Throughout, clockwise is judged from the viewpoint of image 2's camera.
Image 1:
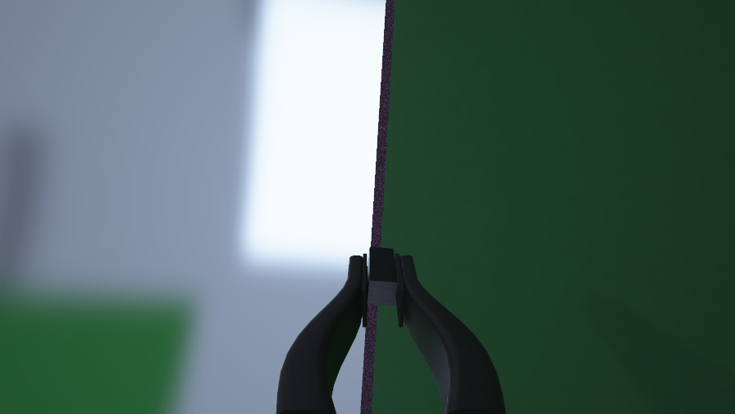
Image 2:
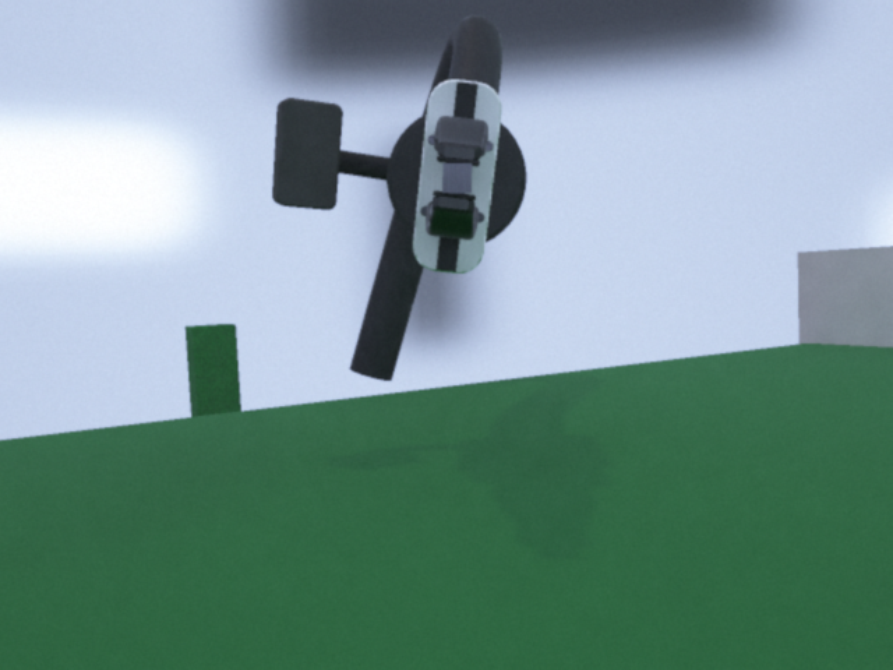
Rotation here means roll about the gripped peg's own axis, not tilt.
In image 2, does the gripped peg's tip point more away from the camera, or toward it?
Toward

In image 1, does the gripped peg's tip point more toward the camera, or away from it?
Away
